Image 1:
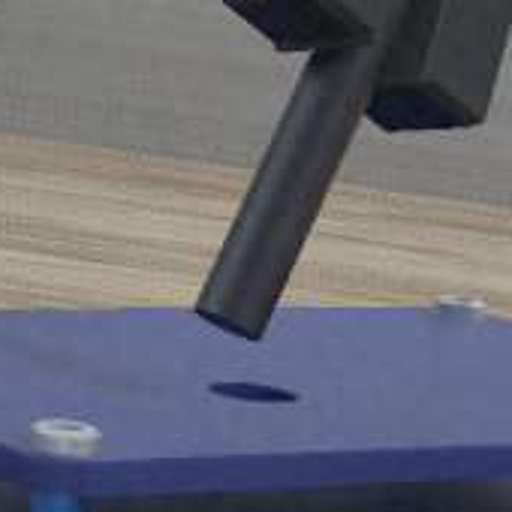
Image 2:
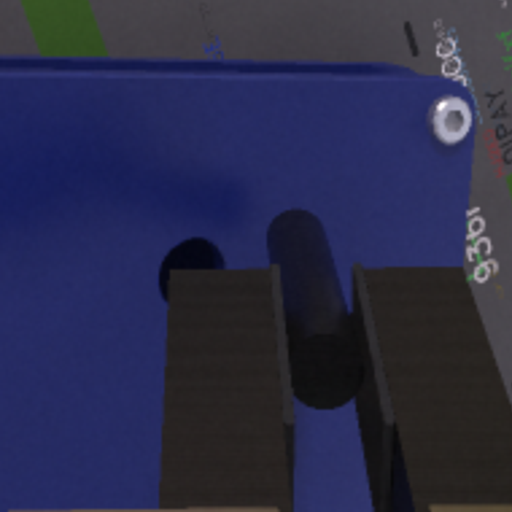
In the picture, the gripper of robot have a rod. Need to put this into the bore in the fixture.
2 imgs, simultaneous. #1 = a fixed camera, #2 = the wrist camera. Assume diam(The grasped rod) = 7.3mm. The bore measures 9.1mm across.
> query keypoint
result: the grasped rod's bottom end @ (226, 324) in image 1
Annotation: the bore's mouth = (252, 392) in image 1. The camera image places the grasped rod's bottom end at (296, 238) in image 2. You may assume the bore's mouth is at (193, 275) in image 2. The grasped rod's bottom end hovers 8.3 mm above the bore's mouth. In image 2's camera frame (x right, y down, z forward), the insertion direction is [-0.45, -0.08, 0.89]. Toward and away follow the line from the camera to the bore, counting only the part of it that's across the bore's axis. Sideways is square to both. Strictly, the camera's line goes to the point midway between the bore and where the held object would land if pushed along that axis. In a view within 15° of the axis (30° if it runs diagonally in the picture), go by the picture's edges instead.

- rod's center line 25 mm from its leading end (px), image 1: (332, 94)
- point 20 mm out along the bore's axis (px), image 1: (275, 195)
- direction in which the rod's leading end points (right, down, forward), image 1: [-0.42, 0.91, -0.02]
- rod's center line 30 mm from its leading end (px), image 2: (316, 331)
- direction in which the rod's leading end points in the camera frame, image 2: [-0.01, -0.10, 1.00]
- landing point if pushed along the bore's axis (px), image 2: (263, 221)
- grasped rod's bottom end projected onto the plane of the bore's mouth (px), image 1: (216, 408)
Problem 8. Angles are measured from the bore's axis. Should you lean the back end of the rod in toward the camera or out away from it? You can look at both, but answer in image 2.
away
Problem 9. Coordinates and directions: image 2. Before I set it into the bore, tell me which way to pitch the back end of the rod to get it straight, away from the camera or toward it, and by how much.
Away from the camera by 21°
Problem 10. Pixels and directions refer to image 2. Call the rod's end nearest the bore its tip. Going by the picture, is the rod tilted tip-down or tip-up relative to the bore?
tip-up
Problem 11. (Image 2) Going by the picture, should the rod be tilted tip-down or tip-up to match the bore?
tip-down
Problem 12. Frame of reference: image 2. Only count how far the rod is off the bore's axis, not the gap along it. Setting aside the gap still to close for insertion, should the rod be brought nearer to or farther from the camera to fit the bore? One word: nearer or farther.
nearer
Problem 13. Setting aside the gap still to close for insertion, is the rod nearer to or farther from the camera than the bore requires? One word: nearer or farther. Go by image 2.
farther
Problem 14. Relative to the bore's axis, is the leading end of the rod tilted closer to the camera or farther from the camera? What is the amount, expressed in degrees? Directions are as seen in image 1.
closer, 19 deg
